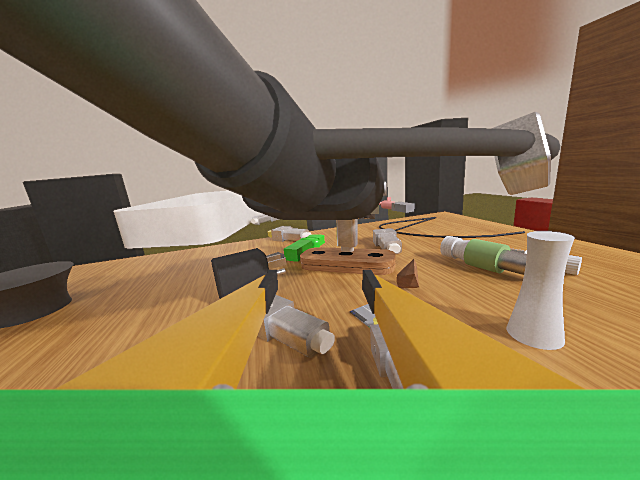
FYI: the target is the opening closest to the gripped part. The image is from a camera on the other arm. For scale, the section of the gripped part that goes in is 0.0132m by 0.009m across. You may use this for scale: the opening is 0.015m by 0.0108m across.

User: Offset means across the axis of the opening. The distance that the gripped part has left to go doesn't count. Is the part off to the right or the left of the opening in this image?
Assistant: The right
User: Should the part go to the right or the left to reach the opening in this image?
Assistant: The left
